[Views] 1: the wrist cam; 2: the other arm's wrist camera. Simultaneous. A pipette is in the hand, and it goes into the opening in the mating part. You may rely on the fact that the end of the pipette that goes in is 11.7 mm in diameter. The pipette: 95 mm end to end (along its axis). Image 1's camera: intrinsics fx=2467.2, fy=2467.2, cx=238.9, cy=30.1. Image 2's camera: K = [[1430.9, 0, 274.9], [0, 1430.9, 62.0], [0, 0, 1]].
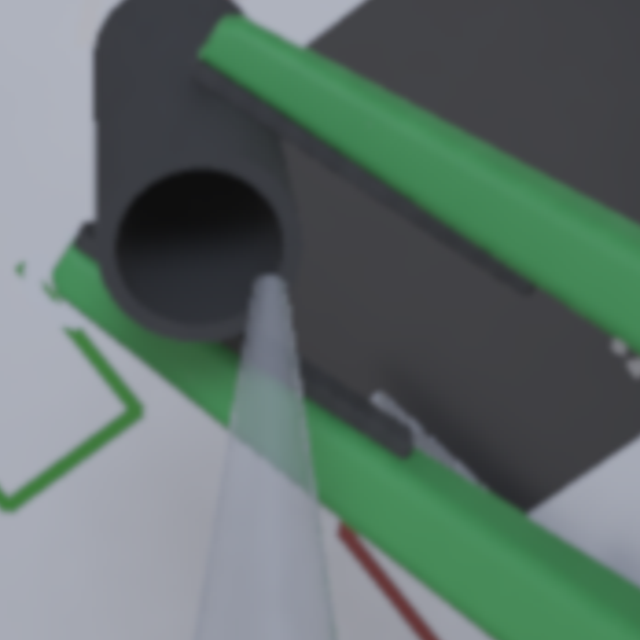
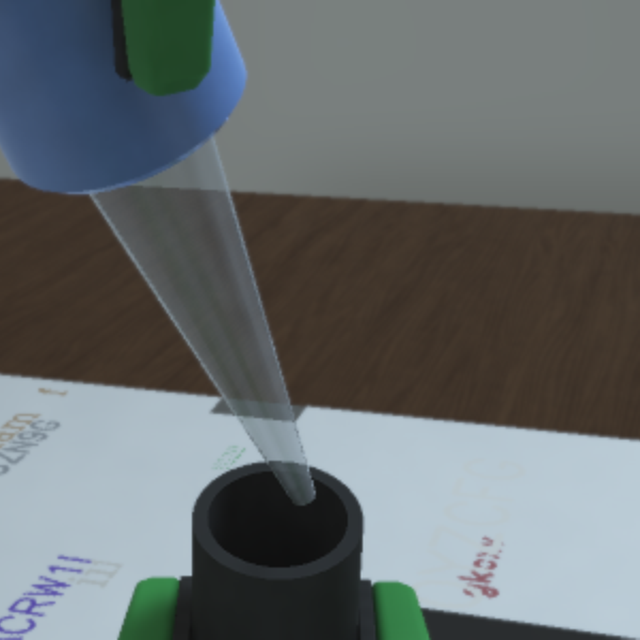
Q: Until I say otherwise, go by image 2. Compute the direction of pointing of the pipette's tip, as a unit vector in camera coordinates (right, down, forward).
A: [0.32, 0.81, 0.49]
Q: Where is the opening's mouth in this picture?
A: [277, 517]
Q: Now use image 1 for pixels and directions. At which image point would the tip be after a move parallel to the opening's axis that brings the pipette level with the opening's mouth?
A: [263, 253]
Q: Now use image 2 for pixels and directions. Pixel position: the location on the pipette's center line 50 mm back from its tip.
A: [100, 54]
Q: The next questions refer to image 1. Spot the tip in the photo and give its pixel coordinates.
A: [269, 286]
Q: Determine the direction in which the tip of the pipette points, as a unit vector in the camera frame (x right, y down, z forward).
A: [0.02, -0.61, 0.79]
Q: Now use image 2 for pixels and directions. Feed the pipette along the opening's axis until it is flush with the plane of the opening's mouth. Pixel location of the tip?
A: [301, 552]
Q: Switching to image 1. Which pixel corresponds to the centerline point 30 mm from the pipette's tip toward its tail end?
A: [265, 590]
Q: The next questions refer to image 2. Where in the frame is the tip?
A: [303, 495]
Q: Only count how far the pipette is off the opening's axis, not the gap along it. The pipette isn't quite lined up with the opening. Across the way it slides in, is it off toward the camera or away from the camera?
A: toward
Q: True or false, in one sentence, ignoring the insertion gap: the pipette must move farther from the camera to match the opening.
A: True, it must move farther from the camera.
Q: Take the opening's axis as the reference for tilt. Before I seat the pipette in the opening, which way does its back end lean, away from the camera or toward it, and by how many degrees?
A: Toward the camera, by 8 degrees.
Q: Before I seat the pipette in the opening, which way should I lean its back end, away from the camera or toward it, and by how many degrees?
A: Away from the camera, by 8 degrees.
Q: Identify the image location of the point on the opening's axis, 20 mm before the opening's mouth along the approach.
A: [282, 344]
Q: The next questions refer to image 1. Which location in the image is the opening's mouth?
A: [199, 247]
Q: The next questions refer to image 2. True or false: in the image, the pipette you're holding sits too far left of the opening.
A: False
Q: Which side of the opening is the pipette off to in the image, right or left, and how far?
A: Right, 2.4 mm
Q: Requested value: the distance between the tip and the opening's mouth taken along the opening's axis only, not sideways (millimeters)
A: 6.7 mm
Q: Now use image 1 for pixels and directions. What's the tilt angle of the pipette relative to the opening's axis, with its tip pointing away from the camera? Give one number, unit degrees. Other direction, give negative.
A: -20
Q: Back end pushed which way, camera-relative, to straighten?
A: Toward the camera.
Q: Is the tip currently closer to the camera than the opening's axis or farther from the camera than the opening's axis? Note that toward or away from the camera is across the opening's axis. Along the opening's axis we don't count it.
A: farther
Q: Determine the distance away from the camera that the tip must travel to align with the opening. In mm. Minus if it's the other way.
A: -1.4
